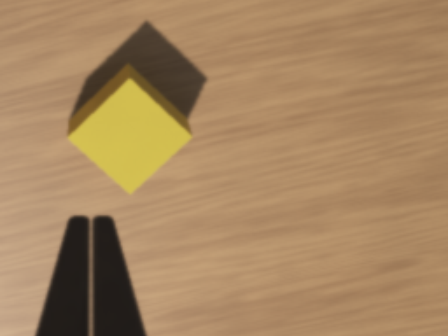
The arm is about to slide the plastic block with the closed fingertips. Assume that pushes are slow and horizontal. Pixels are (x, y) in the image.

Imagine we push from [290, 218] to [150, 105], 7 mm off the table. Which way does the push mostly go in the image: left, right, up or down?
left

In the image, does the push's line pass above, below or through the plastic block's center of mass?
Above it

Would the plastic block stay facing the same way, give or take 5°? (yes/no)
no
